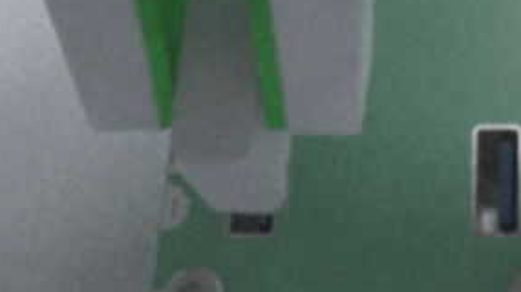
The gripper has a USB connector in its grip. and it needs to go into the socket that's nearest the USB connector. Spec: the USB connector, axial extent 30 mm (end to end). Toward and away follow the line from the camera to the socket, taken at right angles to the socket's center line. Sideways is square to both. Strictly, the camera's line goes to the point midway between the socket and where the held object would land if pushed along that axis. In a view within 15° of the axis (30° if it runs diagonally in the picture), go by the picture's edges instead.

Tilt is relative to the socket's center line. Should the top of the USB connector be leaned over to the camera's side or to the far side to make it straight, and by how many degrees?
To the far side, 5.4 degrees.

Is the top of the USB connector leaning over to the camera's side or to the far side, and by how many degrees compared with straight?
To the camera's side, 5.4 degrees.

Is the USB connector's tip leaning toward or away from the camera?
It's leaning away from the camera.

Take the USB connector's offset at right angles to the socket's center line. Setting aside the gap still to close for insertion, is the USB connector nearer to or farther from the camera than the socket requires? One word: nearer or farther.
nearer

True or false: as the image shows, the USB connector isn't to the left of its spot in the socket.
True

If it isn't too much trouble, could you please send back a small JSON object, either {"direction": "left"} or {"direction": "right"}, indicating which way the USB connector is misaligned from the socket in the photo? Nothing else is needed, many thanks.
{"direction": "right"}

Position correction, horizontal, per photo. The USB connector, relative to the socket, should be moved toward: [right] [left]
Left
